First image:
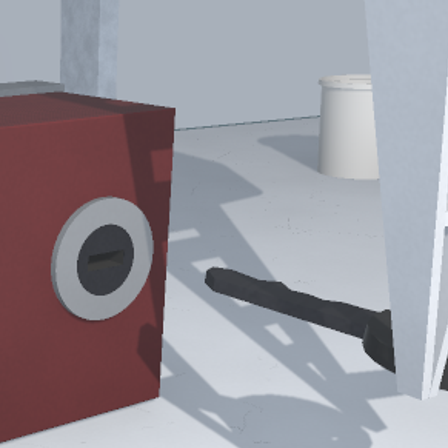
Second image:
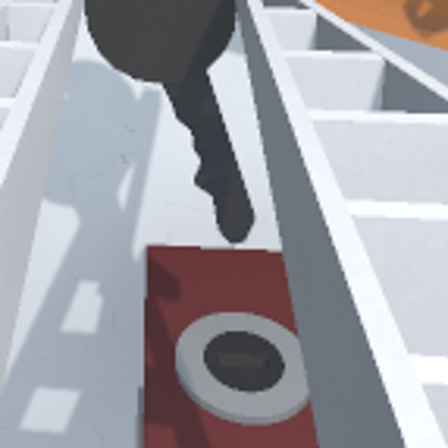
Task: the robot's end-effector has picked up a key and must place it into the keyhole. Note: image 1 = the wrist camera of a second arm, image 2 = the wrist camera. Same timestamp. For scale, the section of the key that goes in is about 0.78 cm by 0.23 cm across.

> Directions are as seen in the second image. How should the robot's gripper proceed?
Tilt the key's back end 20° right and 5° closer to the camera, pivoting on its tip. Shift the key 1.8 mm right and 3.0 mm farther from the camera. Then slide it straight in.
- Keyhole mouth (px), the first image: [105, 260]
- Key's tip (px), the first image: [208, 274]
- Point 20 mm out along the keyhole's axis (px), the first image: [177, 284]
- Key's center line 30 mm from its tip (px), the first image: [380, 327]
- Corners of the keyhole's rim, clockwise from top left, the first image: [88, 256], [123, 249], [123, 264], [87, 271]
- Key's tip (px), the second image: [237, 239]
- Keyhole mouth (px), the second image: [243, 360]
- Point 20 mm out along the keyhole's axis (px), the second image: [248, 258]
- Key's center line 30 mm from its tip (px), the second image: [180, 67]
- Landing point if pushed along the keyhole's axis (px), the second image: [232, 371]
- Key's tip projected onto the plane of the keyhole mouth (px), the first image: [115, 244]
